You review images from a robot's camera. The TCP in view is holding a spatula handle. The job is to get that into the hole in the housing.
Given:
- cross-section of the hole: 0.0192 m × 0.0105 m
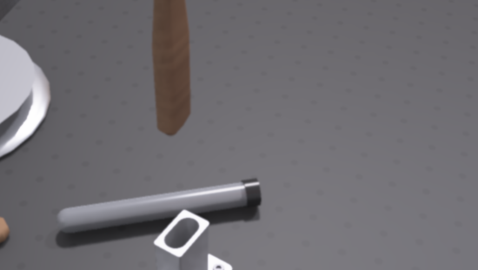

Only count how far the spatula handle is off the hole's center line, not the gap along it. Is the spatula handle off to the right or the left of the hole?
It's off to the left.
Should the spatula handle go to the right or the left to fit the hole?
It should go to the right.
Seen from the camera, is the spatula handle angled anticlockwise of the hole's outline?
Yes
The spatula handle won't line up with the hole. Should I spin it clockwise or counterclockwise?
Spin it 4.6° clockwise.
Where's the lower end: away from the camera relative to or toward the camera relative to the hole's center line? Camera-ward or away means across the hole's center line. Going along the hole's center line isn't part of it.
toward
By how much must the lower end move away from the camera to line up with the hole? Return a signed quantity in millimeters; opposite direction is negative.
+2
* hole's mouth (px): (181, 232)
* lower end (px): (174, 127)
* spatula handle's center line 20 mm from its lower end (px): (172, 83)
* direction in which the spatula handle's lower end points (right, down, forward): [-0.03, 0.70, 0.72]
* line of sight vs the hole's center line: 39.6°
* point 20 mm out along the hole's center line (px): (180, 201)
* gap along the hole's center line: 62 mm
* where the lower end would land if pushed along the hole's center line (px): (179, 236)
